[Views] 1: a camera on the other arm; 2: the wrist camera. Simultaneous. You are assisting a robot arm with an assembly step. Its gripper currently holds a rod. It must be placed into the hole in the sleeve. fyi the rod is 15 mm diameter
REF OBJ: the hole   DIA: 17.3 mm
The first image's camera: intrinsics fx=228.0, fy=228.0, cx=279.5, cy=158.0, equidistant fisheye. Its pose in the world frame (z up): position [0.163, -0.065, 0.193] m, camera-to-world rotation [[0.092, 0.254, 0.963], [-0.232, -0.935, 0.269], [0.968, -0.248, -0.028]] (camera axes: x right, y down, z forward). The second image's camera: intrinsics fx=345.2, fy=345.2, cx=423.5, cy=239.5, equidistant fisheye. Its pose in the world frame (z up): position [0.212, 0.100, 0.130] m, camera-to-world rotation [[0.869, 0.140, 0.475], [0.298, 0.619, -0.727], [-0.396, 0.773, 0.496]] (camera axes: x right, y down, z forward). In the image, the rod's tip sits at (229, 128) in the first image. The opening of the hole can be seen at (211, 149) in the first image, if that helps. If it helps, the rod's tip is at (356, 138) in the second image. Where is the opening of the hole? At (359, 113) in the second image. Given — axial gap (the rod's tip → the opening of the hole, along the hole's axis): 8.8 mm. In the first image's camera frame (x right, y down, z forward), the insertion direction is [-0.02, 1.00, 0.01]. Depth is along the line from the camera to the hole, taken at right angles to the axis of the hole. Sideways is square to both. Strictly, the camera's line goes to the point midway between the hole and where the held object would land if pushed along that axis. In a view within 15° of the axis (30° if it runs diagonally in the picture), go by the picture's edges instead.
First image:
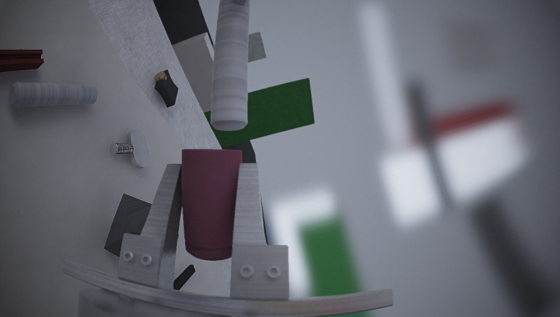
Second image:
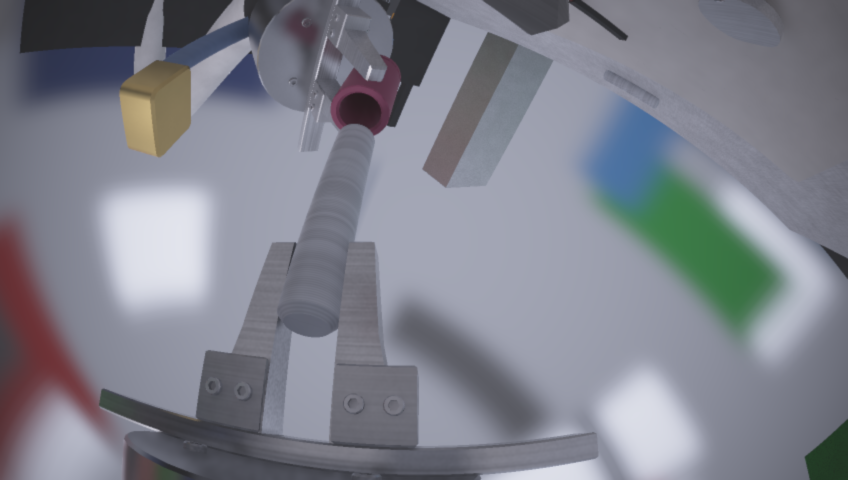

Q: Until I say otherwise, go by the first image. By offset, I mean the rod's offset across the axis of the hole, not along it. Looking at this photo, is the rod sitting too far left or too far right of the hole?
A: It's sitting too far right.
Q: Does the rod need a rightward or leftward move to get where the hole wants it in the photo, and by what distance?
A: Leftward, 6.7 mm
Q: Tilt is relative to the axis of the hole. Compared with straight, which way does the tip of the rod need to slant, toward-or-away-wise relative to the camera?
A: Away from the camera
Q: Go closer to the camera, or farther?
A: Closer.
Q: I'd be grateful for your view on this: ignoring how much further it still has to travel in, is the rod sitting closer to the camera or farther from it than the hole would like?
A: farther
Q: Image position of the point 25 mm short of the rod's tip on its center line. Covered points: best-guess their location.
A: (230, 71)
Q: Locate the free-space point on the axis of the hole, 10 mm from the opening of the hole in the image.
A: (212, 124)
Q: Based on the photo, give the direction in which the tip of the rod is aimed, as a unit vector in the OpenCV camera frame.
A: [0.02, 1.00, -0.03]
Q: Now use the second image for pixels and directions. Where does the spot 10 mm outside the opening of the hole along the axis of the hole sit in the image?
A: (353, 125)
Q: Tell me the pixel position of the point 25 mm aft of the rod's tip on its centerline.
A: (344, 176)
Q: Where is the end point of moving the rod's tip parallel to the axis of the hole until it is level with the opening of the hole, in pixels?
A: (360, 127)
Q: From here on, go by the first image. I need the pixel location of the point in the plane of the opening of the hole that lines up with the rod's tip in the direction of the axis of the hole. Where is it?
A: (228, 150)
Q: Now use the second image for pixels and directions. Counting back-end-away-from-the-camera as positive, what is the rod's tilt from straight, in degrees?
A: -3 degrees
